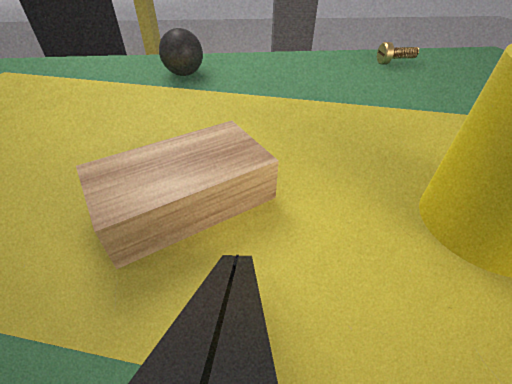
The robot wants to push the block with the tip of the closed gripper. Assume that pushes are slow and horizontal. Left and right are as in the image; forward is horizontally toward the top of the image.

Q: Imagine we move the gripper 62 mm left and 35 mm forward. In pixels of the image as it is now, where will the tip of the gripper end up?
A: (141, 214)

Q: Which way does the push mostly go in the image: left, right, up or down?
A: left

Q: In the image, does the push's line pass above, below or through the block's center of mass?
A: Below it

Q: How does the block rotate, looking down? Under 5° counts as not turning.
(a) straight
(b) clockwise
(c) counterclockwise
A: b

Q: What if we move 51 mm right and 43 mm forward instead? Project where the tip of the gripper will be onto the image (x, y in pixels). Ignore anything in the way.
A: (319, 207)

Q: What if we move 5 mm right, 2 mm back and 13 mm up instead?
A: (246, 253)

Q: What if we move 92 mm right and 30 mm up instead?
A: (430, 229)

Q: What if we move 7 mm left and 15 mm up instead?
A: (222, 247)

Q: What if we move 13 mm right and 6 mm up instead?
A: (262, 257)
